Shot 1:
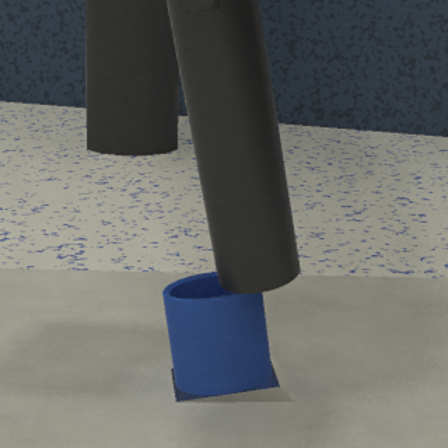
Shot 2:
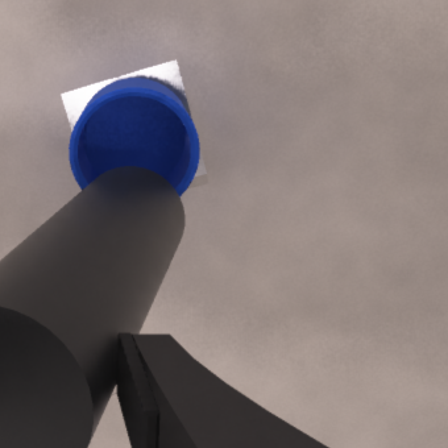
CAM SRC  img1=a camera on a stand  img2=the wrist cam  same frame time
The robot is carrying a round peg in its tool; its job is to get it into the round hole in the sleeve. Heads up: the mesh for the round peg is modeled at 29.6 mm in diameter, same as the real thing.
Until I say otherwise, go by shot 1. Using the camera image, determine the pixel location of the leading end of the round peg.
(259, 274)
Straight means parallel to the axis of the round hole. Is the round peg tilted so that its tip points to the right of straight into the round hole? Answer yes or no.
yes
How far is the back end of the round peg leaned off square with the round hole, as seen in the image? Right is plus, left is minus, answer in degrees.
-3°
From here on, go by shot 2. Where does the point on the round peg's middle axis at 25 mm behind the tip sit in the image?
(112, 242)
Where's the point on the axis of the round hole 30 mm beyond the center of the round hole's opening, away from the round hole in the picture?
(133, 174)
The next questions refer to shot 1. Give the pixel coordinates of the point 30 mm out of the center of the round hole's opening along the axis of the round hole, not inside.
(200, 203)
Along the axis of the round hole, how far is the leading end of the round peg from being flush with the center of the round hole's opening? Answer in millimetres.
2.7 mm
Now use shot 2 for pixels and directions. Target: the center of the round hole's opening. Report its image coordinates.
(133, 152)
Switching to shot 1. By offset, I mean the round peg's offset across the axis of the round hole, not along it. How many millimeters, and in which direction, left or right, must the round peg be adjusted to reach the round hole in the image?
17.5 mm, left
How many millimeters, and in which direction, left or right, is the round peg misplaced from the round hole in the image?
17.5 mm, right
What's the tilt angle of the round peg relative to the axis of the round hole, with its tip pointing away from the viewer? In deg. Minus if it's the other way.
10
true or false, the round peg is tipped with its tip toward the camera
false
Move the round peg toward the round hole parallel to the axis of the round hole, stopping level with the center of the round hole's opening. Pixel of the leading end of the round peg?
(260, 281)
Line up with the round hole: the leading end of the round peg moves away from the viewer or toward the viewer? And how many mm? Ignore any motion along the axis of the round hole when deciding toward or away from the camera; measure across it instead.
4.5 mm away
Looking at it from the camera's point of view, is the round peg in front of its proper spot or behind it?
front
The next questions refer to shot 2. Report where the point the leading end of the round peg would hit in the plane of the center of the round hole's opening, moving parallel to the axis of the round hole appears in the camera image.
(131, 215)
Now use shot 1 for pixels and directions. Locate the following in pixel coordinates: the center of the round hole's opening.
(211, 284)
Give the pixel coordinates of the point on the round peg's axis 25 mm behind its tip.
(248, 210)
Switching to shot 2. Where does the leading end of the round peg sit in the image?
(131, 218)
